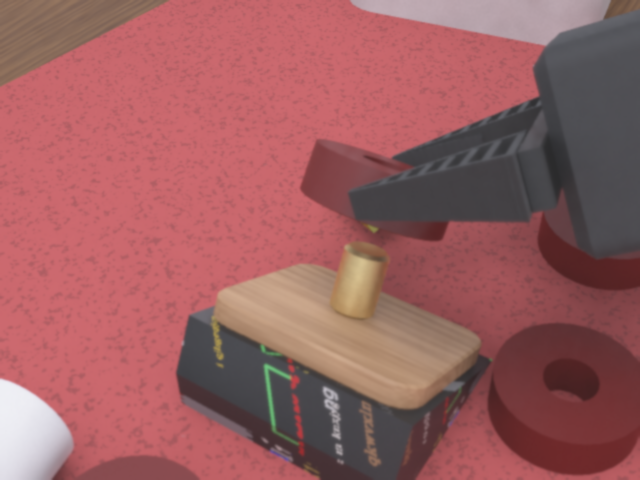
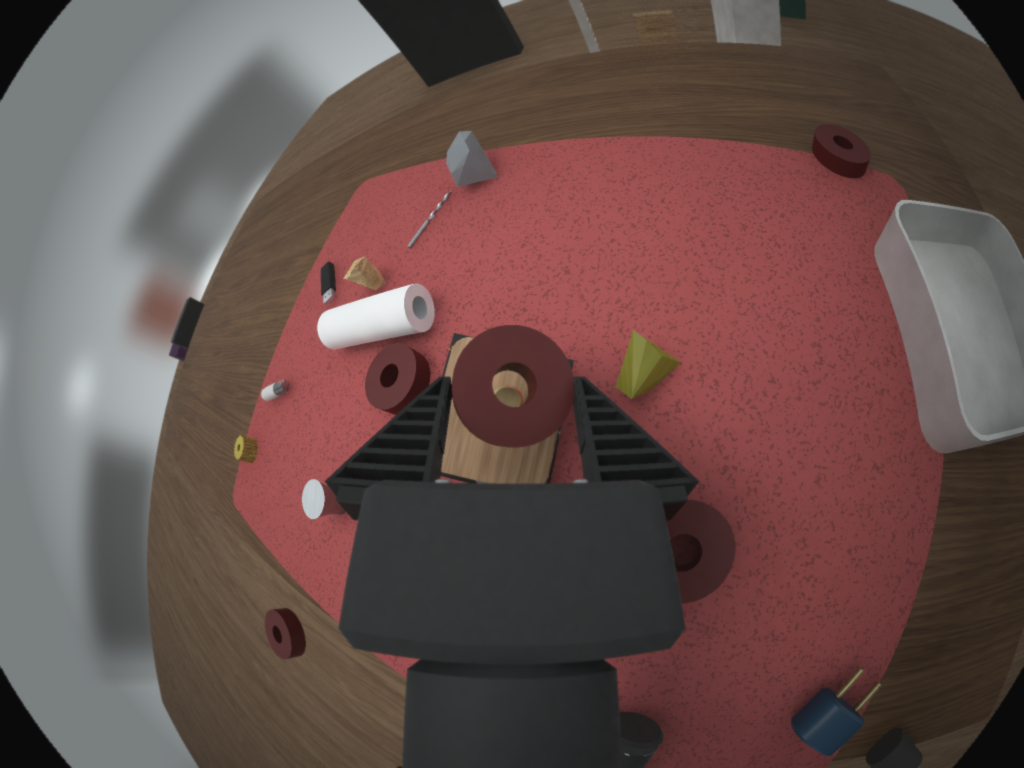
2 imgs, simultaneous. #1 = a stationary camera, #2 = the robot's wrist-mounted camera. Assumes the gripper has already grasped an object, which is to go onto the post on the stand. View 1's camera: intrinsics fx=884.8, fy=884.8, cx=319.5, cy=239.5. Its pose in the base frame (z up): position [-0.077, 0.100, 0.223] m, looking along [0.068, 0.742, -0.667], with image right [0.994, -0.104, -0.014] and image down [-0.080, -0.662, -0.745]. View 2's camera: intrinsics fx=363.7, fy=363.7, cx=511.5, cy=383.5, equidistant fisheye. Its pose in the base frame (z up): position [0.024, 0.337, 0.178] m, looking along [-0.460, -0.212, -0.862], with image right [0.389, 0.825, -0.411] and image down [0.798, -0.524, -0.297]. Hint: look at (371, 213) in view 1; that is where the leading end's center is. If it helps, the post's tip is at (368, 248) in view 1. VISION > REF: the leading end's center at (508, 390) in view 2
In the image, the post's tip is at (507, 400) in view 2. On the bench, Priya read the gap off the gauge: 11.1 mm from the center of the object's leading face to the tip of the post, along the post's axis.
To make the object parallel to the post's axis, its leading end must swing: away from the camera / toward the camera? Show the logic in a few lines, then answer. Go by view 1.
Leading end at (371, 213)
10 mm back along its center line: (382, 182)
If it were straight, that would be at (379, 181)
The difference has a component of 0.7 px away from the camera
At about 0.71 px/mm, that's 0.7 / 0.71 = 1.0 mm
Its back end leans asin(1.0 / 10) = 6° that way, so its leading end points toward the camera
Answer: away
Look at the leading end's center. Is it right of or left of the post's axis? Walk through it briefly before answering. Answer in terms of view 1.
Leading end at (371, 213), post at (368, 248)
Gap along the axis ≈ 11.1 mm
Pushed straight on, it lands at (361, 246)
Its miss has a component of 7.1 px left
Scale that way ≈ 3.27 px/mm
Offset = 7.1 / 3.27 = 2.2 mm
Answer: left
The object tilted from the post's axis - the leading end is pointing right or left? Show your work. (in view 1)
Leading end at (371, 213)
10 mm back along its center line: (382, 182)
If it were straight, that would be at (379, 181)
The difference has a component of 2.4 px right
At about 3.34 px/mm, that's 2.4 / 3.34 = 0.7 mm
Its back end leans asin(0.7 / 10) = 4° that way, so its leading end points left
Answer: left
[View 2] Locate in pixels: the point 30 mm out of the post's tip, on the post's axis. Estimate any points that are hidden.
(511, 385)
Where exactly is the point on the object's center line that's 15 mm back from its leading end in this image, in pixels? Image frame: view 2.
(514, 384)
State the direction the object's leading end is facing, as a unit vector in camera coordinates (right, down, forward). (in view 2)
[-0.17, 0.16, 0.97]
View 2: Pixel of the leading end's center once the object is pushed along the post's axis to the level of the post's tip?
(506, 395)
